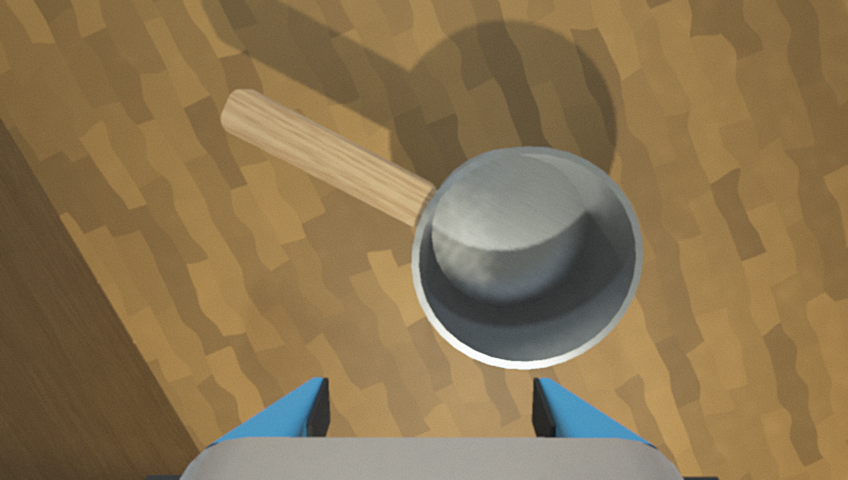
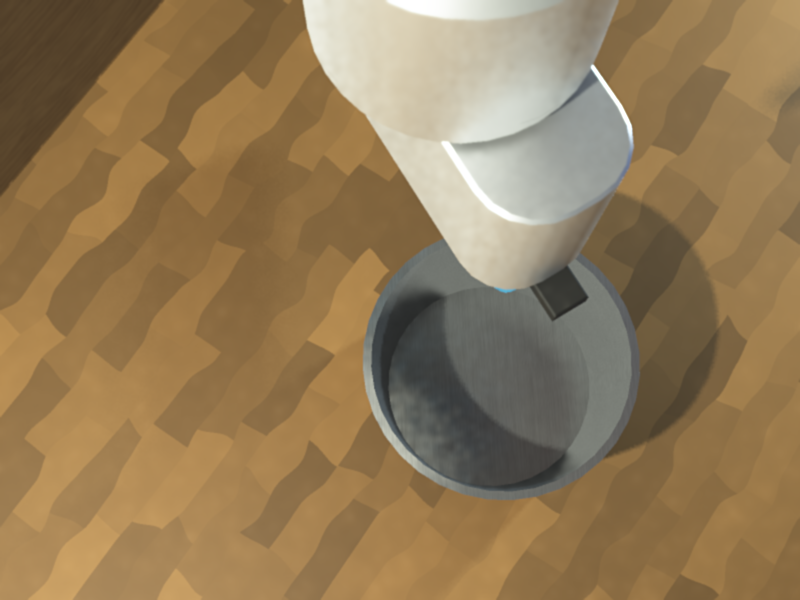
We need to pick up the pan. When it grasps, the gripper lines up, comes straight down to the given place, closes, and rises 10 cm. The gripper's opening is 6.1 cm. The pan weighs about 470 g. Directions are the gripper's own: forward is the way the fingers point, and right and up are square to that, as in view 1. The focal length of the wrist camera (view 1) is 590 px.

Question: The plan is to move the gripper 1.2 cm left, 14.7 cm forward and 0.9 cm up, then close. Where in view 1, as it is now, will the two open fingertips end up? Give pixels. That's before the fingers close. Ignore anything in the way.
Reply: (351, 246) and (464, 246)

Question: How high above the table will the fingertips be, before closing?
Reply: 4.4 cm

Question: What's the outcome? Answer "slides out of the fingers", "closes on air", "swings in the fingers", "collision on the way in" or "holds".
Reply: holds

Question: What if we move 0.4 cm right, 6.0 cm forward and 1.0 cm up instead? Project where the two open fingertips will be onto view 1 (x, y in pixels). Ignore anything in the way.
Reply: (362, 300) and (516, 300)

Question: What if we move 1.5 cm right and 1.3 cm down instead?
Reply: (379, 436) and (578, 437)
